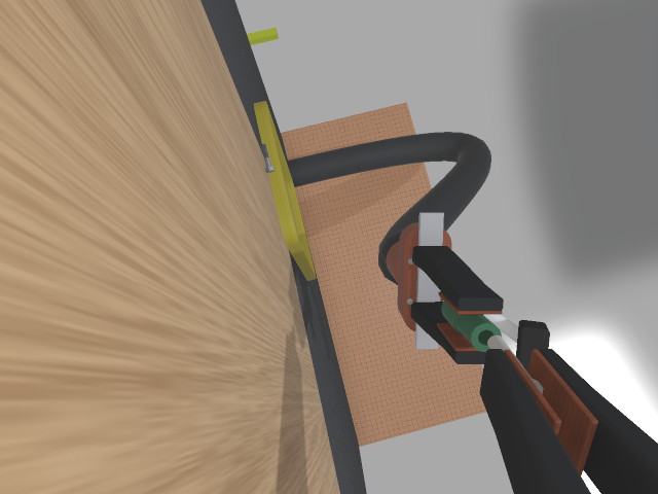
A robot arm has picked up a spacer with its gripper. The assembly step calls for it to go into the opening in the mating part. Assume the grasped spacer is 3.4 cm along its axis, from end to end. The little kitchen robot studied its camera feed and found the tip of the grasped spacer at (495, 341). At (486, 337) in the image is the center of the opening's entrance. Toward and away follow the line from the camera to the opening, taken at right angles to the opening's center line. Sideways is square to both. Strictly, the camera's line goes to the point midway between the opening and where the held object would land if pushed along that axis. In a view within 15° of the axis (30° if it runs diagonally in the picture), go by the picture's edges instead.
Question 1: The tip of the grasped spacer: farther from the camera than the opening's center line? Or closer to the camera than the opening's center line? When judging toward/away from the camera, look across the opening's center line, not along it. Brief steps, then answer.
Tip at (495, 341), opening at (486, 337)
Gap along the axis ≈ 12.3 mm
Pushed straight in, it lands at (484, 332)
Its miss has a component of 5.2 px closer to the camera
Scale that way ≈ 1.86 px/mm
Offset = 5.2 / 1.86 = 2.8 mm
Answer: Closer
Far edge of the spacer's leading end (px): (500, 346)
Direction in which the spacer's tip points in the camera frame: [0.01, -0.34, 0.94]
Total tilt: 11°
